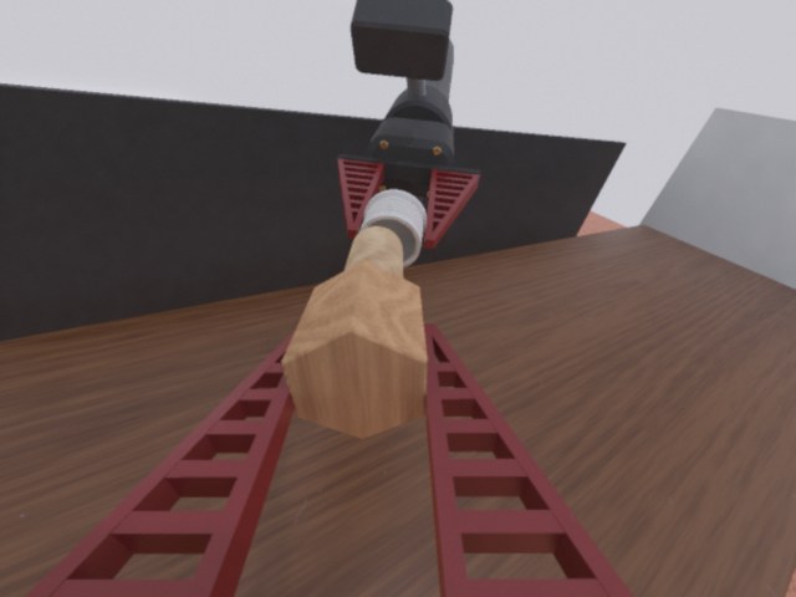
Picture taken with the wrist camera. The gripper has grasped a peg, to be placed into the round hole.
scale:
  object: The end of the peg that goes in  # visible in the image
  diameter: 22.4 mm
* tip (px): (377, 250)
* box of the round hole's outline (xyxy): [363, 220, 415, 266]
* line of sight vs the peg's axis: 23.9°
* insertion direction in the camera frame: [0.12, -0.67, 0.74]
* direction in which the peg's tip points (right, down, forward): [0.00, -0.53, 0.85]
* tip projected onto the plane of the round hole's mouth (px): (379, 245)

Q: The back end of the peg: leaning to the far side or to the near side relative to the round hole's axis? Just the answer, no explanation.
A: near side

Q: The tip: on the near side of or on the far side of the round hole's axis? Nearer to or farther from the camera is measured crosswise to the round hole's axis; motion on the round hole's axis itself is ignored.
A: far side

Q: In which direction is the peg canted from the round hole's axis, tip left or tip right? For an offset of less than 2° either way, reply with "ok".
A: left
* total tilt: 12.0°
